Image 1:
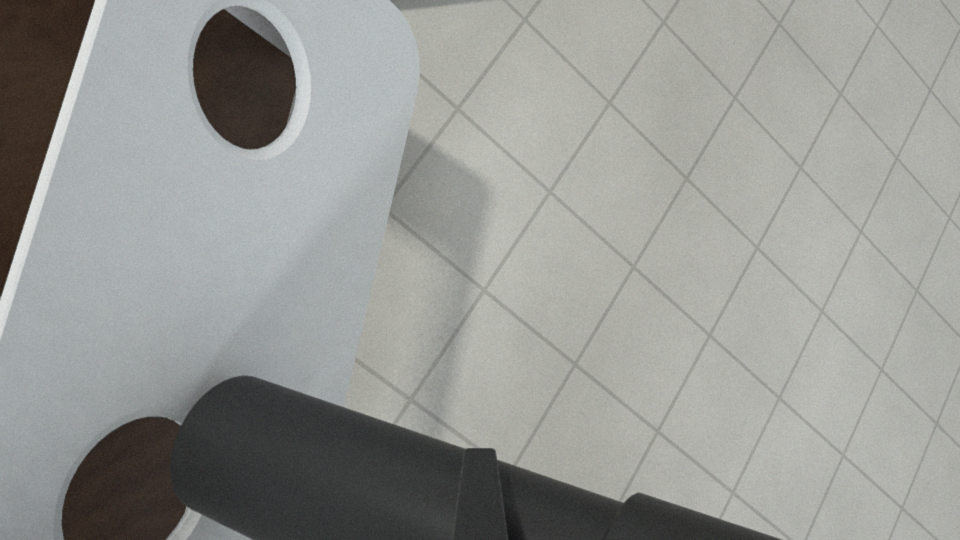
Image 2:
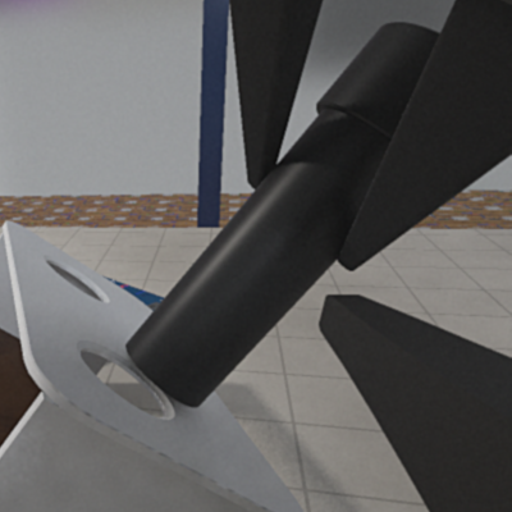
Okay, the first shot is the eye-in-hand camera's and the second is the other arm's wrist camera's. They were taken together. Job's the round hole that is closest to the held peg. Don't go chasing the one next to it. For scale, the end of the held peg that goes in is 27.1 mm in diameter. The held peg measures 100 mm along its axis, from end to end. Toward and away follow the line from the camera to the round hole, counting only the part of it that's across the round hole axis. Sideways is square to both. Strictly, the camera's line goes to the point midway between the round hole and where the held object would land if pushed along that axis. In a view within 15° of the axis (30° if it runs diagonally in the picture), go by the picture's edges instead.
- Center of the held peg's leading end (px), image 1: (229, 443)
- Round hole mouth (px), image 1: (141, 494)
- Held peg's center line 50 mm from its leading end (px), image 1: (443, 531)
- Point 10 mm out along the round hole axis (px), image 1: (179, 509)
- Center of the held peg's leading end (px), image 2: (162, 373)
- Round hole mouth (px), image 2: (125, 377)
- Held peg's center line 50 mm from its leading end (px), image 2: (285, 235)
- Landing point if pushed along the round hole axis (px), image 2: (155, 382)
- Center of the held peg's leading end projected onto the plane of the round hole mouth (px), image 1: (217, 439)

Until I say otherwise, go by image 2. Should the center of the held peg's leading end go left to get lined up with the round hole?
Yes

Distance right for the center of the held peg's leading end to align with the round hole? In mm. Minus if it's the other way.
-7

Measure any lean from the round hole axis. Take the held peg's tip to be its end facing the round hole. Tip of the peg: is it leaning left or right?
Left.

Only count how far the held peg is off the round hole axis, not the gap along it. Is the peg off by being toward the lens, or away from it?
Away from the lens, 16 mm.

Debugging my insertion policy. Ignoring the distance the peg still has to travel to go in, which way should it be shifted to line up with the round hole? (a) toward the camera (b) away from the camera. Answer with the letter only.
a

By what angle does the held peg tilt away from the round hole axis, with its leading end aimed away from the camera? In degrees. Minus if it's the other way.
3

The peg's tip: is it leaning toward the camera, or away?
away

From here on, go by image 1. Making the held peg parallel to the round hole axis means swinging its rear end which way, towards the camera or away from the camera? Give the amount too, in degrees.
Towards, 2 deg
